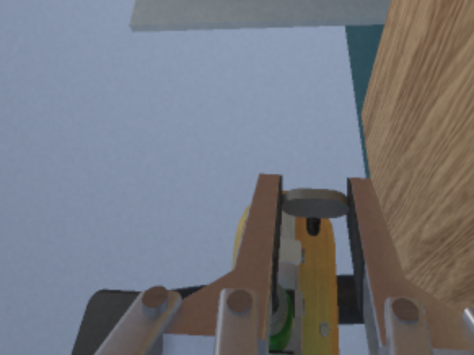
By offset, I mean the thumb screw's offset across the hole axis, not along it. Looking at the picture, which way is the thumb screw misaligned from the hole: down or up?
Up
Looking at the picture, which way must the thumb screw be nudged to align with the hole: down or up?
Down
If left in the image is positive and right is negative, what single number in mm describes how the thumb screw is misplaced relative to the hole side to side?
-12 mm
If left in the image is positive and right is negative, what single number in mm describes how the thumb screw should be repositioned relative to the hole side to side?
+12 mm
